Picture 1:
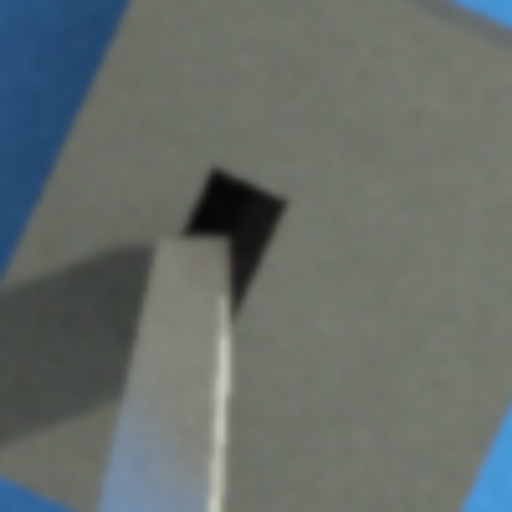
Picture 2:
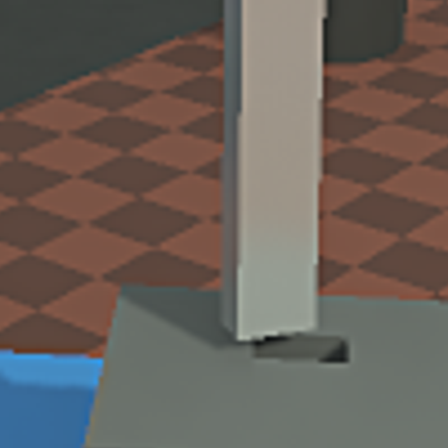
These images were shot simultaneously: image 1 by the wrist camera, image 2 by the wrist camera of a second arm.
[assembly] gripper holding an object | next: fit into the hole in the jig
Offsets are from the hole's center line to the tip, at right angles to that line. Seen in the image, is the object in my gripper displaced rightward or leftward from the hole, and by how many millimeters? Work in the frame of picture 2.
Leftward, 4.4 mm
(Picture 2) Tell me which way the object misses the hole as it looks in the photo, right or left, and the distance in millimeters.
Left, 4.4 millimeters
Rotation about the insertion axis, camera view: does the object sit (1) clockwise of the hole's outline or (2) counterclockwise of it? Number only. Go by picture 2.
2
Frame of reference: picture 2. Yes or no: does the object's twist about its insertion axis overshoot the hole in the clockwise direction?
No
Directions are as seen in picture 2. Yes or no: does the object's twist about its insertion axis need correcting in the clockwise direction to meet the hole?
Yes
